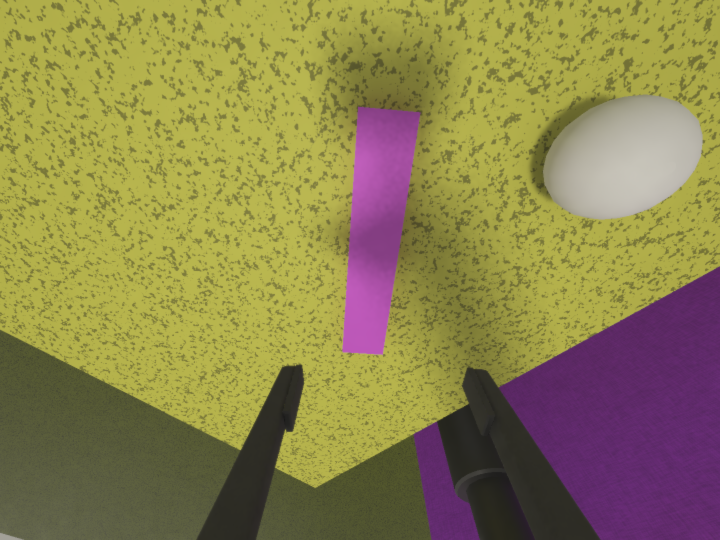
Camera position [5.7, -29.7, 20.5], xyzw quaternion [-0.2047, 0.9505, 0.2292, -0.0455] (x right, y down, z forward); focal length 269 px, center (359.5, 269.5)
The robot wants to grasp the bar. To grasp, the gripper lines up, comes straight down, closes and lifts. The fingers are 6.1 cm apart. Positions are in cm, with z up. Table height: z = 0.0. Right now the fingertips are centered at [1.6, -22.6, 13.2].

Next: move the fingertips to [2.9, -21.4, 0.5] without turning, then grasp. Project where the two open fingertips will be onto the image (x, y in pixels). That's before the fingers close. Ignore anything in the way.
[313, 252] and [389, 253]

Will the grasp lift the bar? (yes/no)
no

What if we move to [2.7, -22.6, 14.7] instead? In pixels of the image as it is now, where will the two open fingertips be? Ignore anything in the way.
[262, 400] and [450, 403]

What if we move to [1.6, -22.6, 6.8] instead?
[324, 287] and [427, 289]

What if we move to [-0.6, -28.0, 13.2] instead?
[428, 279] and [624, 283]
